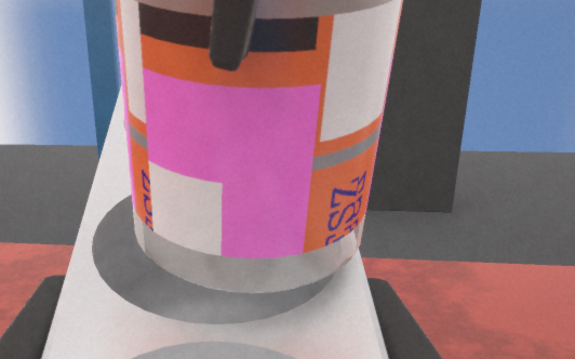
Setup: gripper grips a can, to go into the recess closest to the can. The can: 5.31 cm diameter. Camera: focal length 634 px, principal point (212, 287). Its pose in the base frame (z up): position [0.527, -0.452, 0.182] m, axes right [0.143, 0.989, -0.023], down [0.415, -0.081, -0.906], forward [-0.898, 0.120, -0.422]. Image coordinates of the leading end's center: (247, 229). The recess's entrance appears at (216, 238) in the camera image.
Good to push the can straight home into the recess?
No. Tilt the can's rear end 3° to the near side, pivoting on its leading end. Move the can 0.0073 m left. Then guide it straight in.

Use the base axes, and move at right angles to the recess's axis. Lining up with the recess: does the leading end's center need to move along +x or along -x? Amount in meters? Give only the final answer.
0.0012 m -x

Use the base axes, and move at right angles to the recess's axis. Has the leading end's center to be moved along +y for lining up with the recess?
no

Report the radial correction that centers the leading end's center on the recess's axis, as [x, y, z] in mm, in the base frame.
[-1.2, -7.2, 0.2]

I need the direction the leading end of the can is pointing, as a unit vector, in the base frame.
[-0.23, 0.01, -0.97]

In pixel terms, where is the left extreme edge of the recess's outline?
(94, 235)

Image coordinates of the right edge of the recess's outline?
(340, 241)

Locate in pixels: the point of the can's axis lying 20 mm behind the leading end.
(250, 151)

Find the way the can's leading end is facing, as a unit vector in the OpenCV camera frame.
[0.00, 0.79, 0.62]

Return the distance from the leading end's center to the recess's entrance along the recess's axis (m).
0.0029

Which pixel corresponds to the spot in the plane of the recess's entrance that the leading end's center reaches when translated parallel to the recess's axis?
(246, 238)

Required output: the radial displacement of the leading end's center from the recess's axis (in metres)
0.0073
